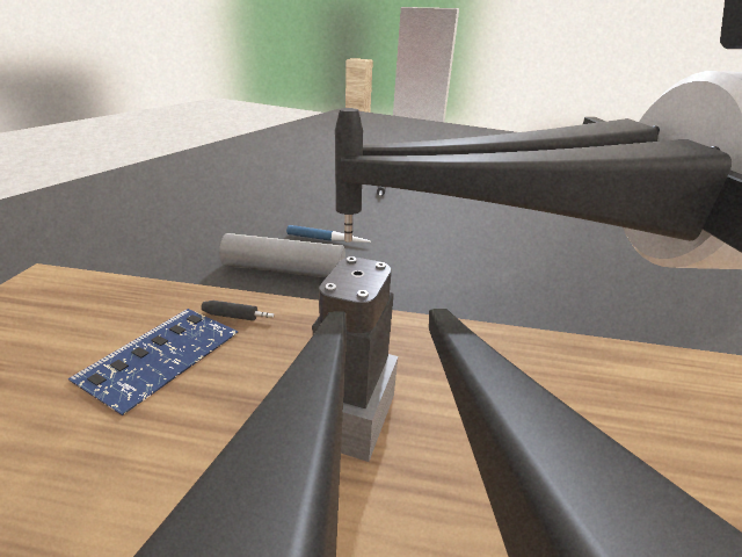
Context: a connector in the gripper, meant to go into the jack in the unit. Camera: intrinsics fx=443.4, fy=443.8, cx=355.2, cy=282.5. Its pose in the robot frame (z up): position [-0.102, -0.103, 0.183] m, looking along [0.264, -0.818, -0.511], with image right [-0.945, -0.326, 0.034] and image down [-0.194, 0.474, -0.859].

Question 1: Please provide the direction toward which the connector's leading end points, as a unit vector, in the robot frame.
[-0.02, -0.01, -1.00]
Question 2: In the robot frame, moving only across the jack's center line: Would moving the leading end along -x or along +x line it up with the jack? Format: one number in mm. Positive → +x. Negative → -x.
-3.8
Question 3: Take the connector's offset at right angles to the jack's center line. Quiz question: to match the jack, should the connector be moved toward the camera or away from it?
Away from it
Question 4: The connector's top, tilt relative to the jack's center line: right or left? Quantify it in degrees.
Left, 1°
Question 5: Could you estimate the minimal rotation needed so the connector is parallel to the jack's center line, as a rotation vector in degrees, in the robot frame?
[1, -1, 0]
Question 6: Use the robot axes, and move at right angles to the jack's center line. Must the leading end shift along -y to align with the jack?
Yes
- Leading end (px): (348, 241)
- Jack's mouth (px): (357, 273)
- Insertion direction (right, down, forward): [-0.03, 0.86, 0.51]
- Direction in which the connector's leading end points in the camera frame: [-0.01, 0.86, 0.52]
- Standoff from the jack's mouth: 16.5 mm
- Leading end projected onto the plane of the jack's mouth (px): (347, 275)
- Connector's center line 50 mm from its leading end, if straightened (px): (352, 115)
